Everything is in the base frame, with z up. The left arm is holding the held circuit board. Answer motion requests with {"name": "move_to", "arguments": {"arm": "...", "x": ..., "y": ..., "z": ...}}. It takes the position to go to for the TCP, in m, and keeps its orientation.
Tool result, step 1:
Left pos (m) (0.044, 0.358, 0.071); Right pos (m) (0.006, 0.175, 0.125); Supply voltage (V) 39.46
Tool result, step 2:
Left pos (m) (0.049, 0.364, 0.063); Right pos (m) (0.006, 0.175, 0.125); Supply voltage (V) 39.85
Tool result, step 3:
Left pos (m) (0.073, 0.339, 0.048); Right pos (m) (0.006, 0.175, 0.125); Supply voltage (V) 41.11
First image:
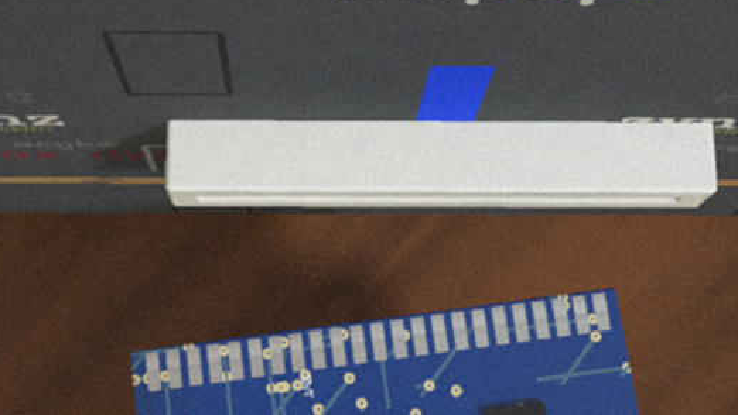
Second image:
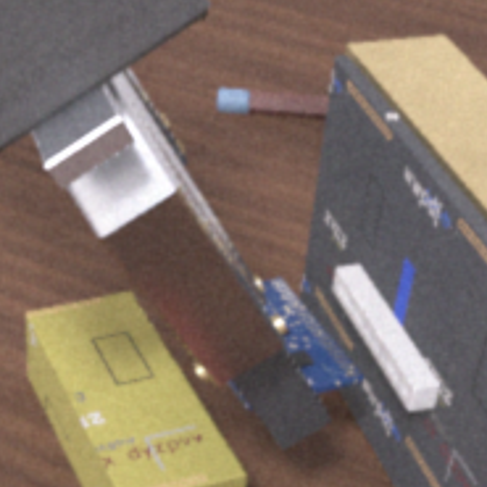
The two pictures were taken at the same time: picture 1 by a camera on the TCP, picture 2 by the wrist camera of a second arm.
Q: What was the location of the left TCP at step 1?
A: (0.044, 0.358, 0.071)
